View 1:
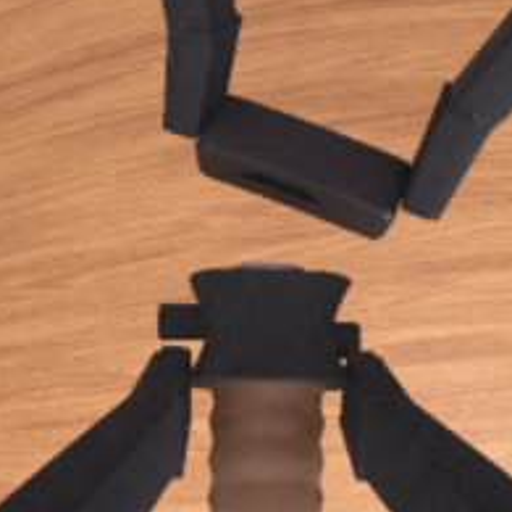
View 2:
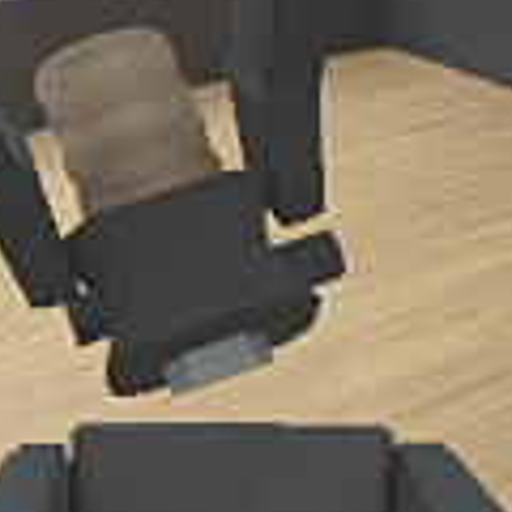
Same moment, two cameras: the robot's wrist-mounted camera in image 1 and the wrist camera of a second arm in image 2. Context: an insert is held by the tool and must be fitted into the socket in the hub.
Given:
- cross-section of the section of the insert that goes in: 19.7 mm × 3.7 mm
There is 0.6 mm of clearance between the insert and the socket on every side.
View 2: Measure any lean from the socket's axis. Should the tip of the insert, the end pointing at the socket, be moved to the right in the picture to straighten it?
No
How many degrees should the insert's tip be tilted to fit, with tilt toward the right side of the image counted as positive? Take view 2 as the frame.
-20.5°
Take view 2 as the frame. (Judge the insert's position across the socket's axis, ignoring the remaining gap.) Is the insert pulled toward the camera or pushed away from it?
pushed
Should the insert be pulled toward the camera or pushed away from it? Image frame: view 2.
pulled
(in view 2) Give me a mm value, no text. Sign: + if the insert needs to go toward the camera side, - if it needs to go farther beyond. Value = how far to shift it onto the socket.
17.4
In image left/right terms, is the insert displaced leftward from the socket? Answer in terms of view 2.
Yes
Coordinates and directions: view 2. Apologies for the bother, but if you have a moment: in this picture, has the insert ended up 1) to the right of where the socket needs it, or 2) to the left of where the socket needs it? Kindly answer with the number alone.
2
